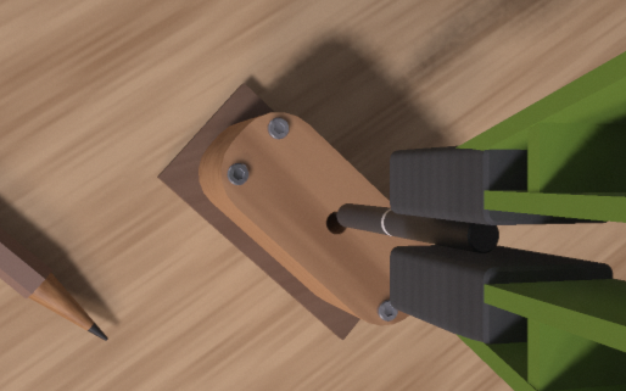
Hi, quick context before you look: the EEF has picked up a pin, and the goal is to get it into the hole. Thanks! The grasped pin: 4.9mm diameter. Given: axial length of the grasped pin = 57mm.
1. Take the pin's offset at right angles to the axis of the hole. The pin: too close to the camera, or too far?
Too close
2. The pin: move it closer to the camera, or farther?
Farther
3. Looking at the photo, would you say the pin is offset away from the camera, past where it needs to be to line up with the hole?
No
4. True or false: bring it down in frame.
True
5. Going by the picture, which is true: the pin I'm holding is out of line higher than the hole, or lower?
higher
